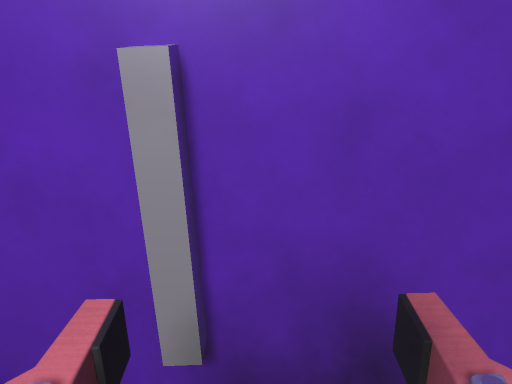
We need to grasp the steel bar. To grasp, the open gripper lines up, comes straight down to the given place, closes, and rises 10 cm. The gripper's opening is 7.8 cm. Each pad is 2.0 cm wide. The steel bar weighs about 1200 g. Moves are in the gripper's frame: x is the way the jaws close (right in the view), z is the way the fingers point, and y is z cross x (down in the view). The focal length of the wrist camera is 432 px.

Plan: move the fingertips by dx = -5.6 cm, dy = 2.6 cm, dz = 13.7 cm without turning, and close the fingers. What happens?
It's held firmly, and lifts cleanly.

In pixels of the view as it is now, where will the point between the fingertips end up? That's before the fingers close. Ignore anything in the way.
(166, 218)
